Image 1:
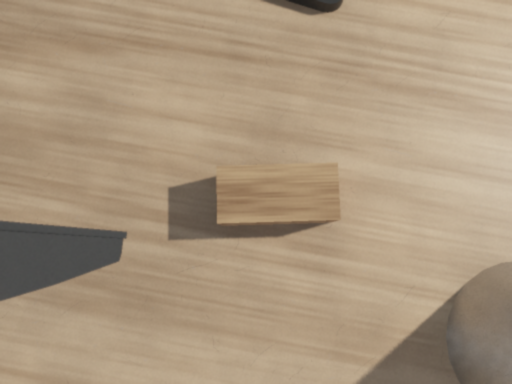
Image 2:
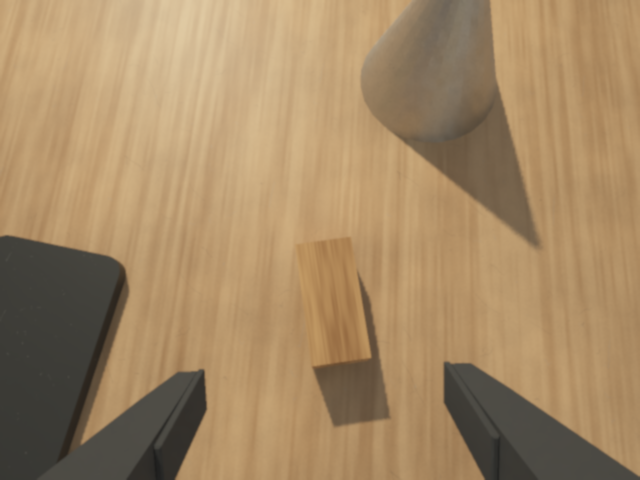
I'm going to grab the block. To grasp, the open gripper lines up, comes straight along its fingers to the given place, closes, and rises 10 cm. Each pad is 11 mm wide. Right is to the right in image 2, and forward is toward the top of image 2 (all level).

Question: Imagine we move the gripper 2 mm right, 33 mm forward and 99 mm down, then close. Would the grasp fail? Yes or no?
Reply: Yes
